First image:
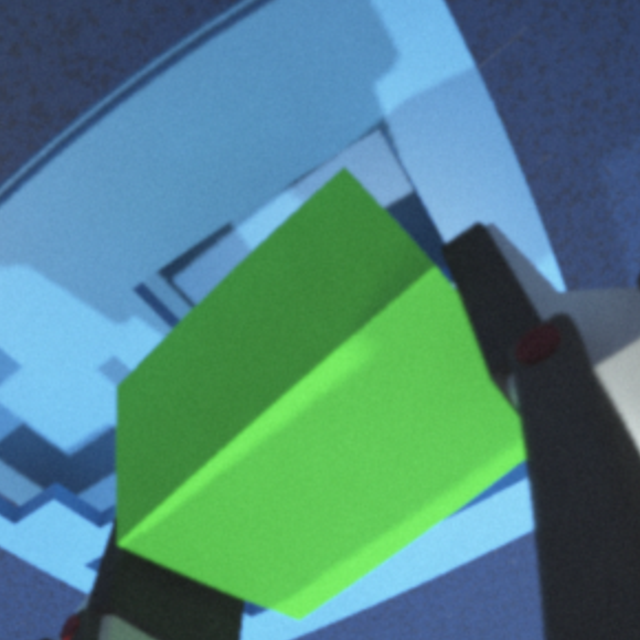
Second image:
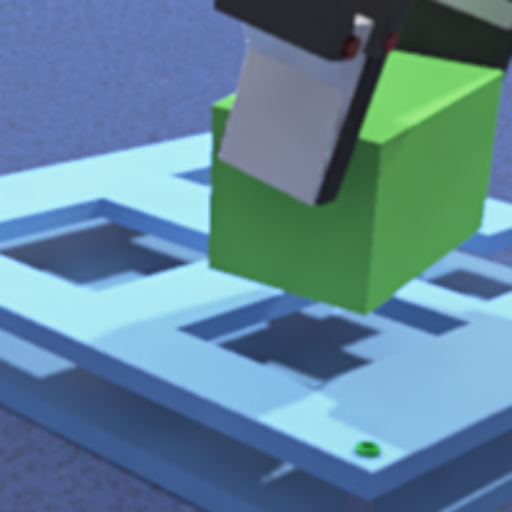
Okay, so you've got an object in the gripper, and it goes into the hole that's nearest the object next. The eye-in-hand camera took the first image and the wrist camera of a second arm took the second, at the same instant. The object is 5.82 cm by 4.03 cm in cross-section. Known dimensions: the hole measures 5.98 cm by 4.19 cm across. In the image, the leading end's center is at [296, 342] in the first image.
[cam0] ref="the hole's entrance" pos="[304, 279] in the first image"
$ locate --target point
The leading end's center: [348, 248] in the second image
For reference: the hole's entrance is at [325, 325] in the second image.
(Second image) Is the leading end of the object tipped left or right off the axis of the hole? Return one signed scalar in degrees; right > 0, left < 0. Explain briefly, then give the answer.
Leading end at [348, 248]
20 mm back along its center line: [355, 167]
If it were straight, that would be at [358, 165]
The difference has a component of 2.7 px left
At about 4.46 px/mm, that's 2.7 / 4.46 = 0.6 mm
Its back end leans asin(0.6 / 20) = 2° that way, so its leading end points right
Answer: 2
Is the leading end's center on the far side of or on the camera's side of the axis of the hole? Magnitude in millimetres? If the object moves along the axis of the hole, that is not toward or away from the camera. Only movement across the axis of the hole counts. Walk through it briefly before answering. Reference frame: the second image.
The second image: leading end at [348, 248], hole at [325, 325]
The first image: leading end at [296, 342], hole at [304, 279]
Let g be the gap along the axis, d the offset away from the second image's camera, and s the offset to the right in the second image
s ≈ 3.4 mm
In the second image it looks 18.6 mm out along the axis: 0.93 g + 0.36 d = 18.6
In the first image it looks -5.0 mm across the axis (right is positive): -0.59 d - 0.81 s = -5.0
Solving: g = 18.5 mm, d = 3.8 mm
Answer: Far side, 3.8 mm
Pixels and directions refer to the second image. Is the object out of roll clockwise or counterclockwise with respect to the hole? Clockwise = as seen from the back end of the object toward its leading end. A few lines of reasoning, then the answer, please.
Across its leading end, its midline runs from [274, 228] to [427, 269]
Matched to the hole, that would run from [282, 224] to [420, 274]
So it's rolled about 9° counterclockwise
Answer: Counterclockwise
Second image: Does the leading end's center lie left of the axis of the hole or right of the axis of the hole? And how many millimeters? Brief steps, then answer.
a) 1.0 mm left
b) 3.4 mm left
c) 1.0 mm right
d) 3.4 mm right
Leading end at [348, 248], hole at [325, 325]
Gap along the axis ≈ 18.5 mm
Pushed straight in, it lands at [340, 321]
Its miss has a component of 14.6 px right
Scale that way ≈ 4.25 px/mm
Offset = 14.6 / 4.25 = 3.4 mm
Answer: d
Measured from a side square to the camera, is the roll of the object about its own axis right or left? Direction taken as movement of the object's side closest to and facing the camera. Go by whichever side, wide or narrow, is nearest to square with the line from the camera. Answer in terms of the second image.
Left
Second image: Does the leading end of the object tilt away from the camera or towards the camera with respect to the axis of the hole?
Away
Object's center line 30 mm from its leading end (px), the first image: [337, 446]
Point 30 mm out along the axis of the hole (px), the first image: [331, 370]
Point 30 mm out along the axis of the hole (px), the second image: [338, 204]
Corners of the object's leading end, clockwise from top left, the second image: [207, 269], [335, 191], [482, 228], [365, 316]
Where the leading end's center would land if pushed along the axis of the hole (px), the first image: [283, 290]
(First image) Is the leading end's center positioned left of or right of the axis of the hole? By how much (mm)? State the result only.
Left, 5.0 mm
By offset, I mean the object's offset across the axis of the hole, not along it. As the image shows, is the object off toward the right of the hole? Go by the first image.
No
